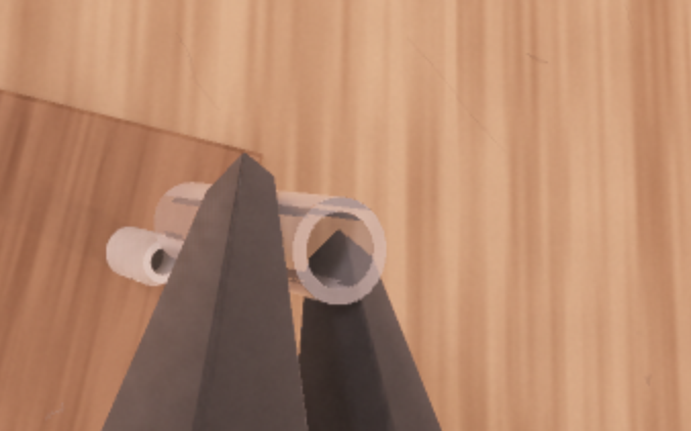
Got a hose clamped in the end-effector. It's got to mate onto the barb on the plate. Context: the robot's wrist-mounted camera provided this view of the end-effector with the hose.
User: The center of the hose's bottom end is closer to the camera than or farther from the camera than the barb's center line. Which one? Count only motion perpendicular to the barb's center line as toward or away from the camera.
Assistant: Farther

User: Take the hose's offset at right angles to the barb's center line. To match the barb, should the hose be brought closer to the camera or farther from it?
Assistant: Closer

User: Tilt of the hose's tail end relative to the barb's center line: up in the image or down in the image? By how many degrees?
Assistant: 0°
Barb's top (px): [163, 261]
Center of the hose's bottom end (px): [189, 221]
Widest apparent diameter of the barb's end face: 43 px
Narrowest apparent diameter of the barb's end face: 38 px
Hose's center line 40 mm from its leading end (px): [329, 248]
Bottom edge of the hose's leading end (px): [180, 260]
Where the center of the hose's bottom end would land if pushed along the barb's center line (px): [187, 220]
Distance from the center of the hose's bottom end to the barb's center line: 5.2 mm
